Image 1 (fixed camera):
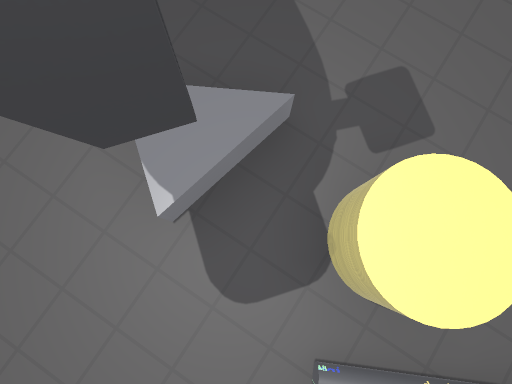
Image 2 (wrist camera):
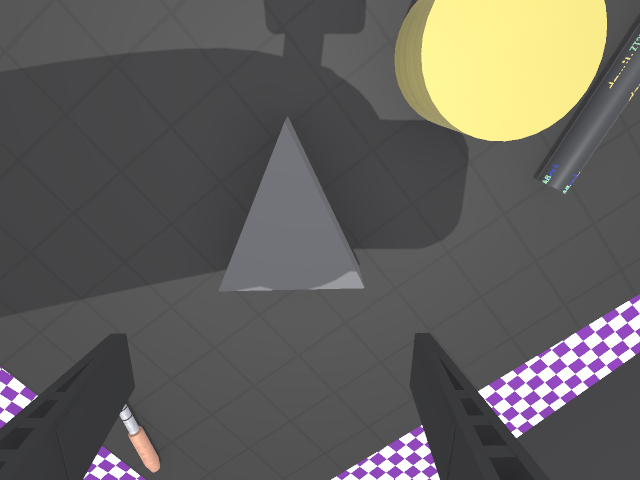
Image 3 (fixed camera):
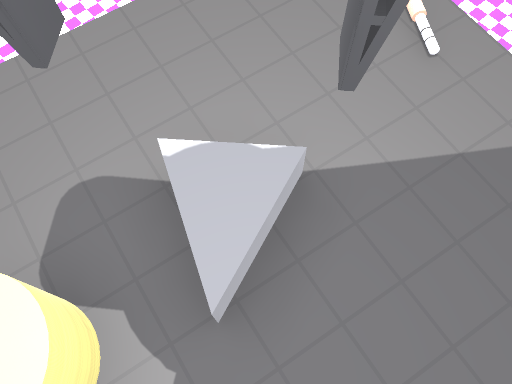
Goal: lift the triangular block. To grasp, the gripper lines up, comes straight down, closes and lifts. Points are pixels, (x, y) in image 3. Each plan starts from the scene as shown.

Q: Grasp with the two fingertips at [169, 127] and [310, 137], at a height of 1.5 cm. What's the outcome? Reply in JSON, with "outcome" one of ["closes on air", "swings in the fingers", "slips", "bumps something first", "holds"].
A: {"outcome": "closes on air"}

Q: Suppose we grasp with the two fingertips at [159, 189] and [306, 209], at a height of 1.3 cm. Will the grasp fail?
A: No.

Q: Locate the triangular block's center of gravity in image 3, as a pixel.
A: [227, 205]

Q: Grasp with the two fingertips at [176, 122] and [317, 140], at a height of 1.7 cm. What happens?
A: The fingers miss it, and close on air.

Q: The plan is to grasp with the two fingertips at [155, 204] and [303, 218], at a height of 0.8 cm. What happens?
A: It's held firmly, and lifts cleanly.

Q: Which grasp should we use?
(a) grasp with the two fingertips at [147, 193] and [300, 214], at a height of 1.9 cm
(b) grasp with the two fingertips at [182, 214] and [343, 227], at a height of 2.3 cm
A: (a)

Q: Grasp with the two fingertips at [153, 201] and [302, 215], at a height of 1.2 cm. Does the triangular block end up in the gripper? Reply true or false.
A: true

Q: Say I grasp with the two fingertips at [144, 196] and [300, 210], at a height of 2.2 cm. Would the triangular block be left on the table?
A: No.

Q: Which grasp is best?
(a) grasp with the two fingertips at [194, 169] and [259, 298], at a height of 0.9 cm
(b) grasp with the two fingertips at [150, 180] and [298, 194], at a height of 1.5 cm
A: (b)
